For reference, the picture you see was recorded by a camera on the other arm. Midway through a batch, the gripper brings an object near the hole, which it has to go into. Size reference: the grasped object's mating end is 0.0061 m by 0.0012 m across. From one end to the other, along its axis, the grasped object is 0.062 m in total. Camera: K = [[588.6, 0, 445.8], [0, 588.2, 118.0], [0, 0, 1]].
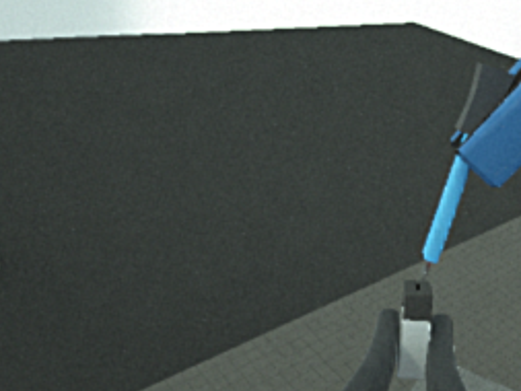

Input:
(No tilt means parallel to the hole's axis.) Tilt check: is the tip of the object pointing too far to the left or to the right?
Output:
left
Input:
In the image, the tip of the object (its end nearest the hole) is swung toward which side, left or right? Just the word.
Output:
left
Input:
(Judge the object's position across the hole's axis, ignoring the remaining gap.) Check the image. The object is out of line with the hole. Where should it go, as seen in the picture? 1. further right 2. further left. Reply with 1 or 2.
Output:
2
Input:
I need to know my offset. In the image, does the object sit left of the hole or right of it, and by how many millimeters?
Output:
Right of it, 1.0 mm
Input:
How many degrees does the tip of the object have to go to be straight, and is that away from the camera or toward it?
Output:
3°, toward the camera
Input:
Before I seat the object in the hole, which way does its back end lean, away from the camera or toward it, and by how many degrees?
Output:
Toward the camera, by 3 degrees.
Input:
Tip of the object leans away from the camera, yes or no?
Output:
Yes
